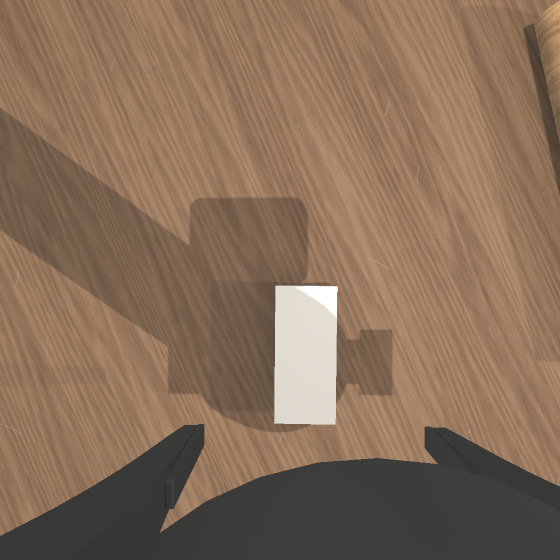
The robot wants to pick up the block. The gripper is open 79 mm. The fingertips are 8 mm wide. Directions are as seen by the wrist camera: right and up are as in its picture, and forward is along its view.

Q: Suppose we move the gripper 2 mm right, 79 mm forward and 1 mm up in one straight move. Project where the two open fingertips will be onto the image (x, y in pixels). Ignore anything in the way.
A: [238, 368] and [365, 369]

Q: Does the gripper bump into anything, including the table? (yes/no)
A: yes
